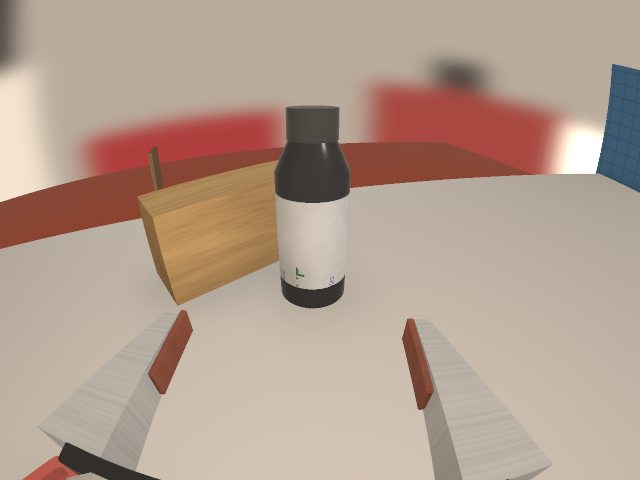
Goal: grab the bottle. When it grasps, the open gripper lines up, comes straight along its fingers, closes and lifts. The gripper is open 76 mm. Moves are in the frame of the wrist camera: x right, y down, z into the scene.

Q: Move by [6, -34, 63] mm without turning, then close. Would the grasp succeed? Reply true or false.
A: false
